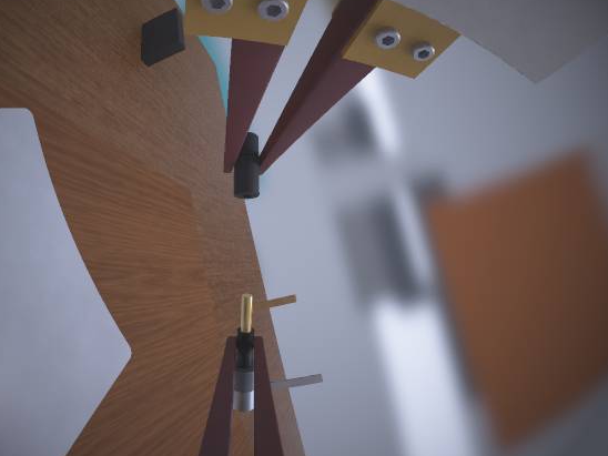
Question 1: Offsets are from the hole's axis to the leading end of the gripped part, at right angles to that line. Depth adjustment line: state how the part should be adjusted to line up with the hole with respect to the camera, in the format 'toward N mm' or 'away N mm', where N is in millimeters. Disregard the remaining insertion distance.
away 3.5 mm
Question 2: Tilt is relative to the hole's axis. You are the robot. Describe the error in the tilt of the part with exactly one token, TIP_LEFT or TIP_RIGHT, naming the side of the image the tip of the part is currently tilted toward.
TIP_RIGHT
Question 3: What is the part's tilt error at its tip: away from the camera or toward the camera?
The tip is off by 15° toward the camera.
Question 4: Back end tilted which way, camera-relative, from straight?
Away from the camera.
